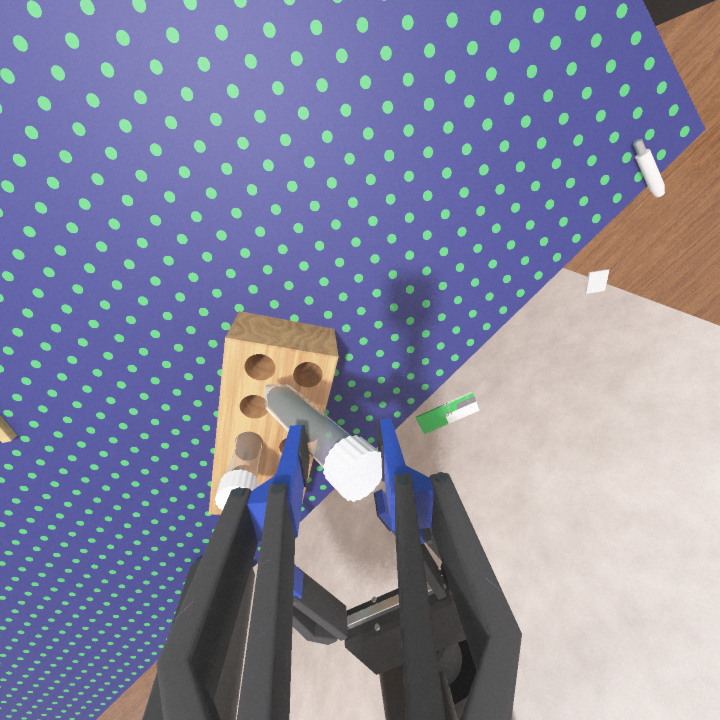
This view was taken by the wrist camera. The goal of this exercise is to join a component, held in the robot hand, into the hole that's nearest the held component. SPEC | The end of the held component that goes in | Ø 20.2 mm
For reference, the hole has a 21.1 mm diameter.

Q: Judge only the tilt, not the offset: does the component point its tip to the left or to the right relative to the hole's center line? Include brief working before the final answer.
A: Tip at (268, 387)
50 mm back along its center line: (306, 423)
If it were straight, that would be at (257, 437)
The difference has a component of 44.2 px to the right
At about 1.88 px/mm, that's 44.2 / 1.88 = 23.5 mm
Its rear end leans asin(23.5 / 50) = 28° that way, so its tip points to the left
Final answer: left

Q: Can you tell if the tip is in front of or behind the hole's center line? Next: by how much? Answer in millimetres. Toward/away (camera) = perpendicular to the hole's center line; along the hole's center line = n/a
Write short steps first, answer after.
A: Tip at (268, 387), hole at (260, 367)
Gap along the axis ≈ 23.6 mm
Pushed straight in, it lands at (271, 370)
Its miss has a component of 0.5 px away from the viewer
Scale that way ≈ 1.24 px/mm
Offset = 0.5 / 1.24 = 0.4 mm
Final answer: behind, 0.4 mm

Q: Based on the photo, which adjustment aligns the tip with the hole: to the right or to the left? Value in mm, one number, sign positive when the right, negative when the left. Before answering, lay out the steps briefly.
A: Tip at (268, 387), hole at (260, 367)
Gap along the axis ≈ 23.6 mm
Pushed straight in, it lands at (271, 370)
Its miss has a component of 11.9 px to the right
Scale that way ≈ 1.46 px/mm
Offset = 11.9 / 1.46 = 8.2 mm
Final answer: -8.2

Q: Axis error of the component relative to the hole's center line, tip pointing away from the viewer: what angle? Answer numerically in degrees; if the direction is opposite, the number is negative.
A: 13
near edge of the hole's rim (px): (262, 354)
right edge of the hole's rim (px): (275, 370)
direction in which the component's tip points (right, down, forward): [-0.61, -0.33, 0.72]
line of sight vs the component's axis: 34°
